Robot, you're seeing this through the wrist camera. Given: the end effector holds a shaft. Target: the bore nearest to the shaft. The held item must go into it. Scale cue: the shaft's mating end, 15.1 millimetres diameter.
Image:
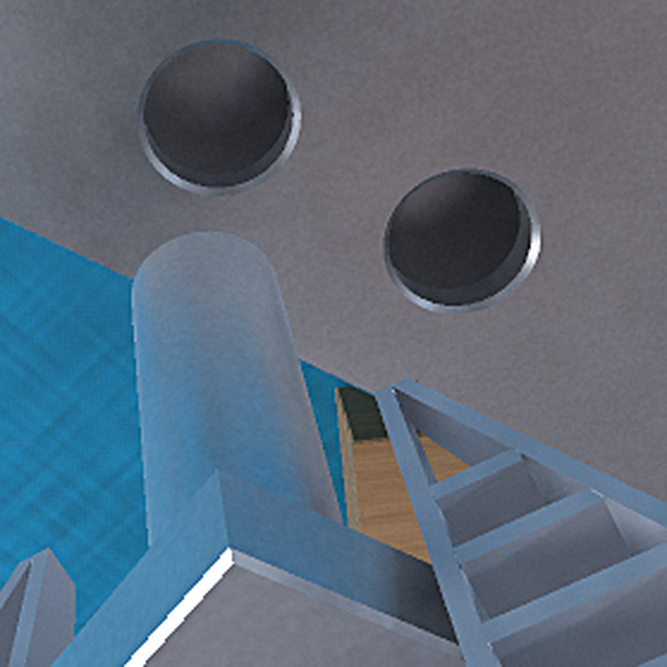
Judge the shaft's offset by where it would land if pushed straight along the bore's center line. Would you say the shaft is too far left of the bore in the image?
Yes

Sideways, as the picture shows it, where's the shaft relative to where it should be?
Too far left

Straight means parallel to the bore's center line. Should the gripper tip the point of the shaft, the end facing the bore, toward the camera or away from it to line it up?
Away from it

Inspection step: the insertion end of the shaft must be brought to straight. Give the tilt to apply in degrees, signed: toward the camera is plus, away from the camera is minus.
-10°

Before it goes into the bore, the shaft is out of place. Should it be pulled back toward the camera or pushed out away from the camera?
Pulled back

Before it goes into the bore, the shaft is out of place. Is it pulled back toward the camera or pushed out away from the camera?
Pushed out

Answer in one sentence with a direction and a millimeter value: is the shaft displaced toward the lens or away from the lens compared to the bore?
It is displaced 9.8 mm away from the lens.

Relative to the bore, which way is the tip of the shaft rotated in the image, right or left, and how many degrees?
Left, 2 degrees

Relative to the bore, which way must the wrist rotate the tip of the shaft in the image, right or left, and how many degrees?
Right, 2 degrees

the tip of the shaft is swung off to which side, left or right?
left
